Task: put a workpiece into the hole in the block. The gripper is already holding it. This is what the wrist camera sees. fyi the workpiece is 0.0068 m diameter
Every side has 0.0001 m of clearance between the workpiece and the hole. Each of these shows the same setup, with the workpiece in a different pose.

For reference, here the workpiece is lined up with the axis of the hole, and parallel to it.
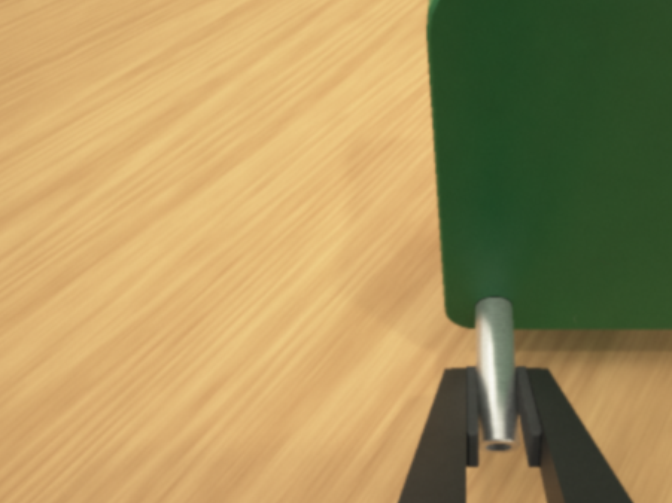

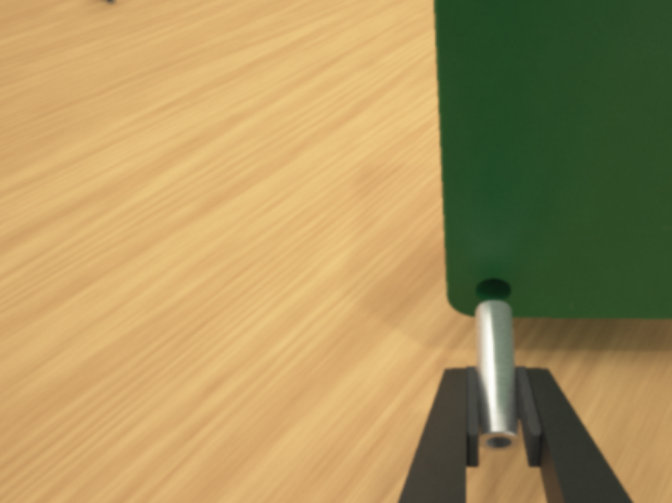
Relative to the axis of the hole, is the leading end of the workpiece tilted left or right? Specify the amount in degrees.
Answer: 0 degrees

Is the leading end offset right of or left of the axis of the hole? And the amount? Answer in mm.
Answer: left, 0.1 mm

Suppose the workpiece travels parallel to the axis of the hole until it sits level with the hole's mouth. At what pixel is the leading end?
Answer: (492, 291)

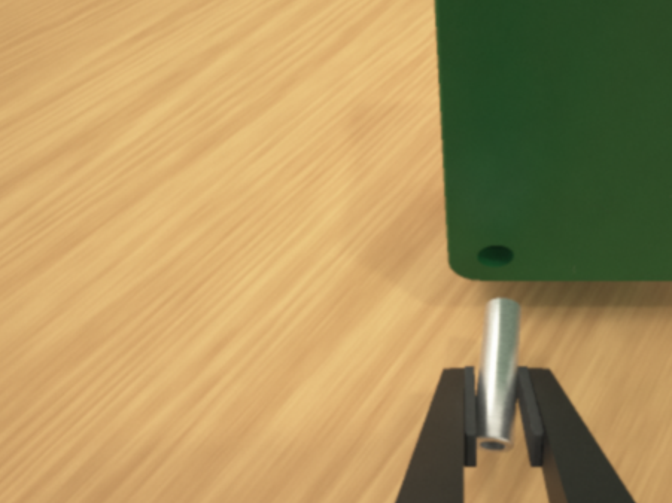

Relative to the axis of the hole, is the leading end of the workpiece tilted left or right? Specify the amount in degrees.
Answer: right, 6 degrees

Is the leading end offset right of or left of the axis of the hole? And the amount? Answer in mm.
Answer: right, 1.1 mm

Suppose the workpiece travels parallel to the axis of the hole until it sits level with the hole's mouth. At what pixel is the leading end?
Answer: (501, 265)
